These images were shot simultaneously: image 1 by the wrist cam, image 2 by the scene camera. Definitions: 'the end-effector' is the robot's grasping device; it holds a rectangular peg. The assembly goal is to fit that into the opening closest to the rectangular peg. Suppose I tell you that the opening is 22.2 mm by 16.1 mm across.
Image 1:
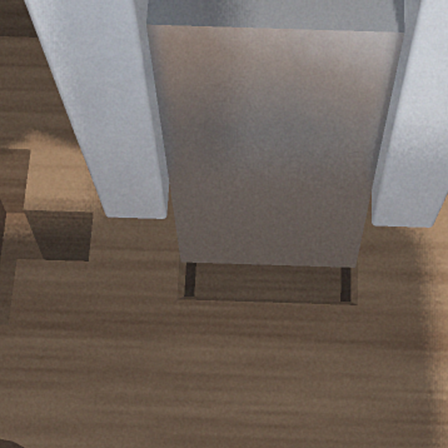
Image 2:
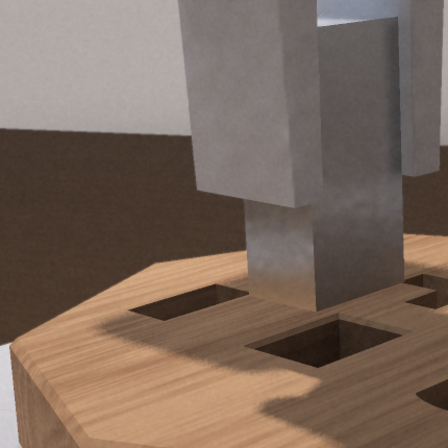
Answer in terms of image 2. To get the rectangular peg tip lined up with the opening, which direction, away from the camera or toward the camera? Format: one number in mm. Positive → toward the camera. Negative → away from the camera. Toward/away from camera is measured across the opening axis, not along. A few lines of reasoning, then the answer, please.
Image 2: tip at (327, 288), opening at (329, 338)
Image 1: tip at (270, 209), opening at (269, 242)
Let g be the gap along the axis, d the offset away from image 2's camera, and s the offset to the right in image 2
s ≈ 0.0 mm
In image 2 it looks 8.4 mm out along the axis: 0.95 g + 0.31 d = 8.4
In image 1 it looks 4.1 mm out along the axis: 0.47 g - 0.62 d + 0.63 s = 4.1
Solving: g = 8.8 mm, d = 0.1 mm
Answer: 0.1
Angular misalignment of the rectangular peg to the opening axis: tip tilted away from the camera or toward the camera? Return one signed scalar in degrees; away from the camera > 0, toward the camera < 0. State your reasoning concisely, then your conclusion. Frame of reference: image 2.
If it were straight, the rectangular peg would be seen about 74° from end-on
It's seen about 74° from end-on
Its top leans 74 - 74 = 0°
Answer: 0
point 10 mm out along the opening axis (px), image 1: (270, 204)
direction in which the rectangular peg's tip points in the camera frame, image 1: [-0.01, 0.35, 0.94]
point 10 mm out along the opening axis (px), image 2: (327, 282)
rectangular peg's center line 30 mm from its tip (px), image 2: (320, 112)
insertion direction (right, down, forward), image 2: [0.04, 0.97, 0.26]
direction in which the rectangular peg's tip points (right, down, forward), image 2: [0.04, 0.97, 0.25]
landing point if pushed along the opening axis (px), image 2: (329, 338)
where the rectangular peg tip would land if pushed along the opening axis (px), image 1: (268, 242)
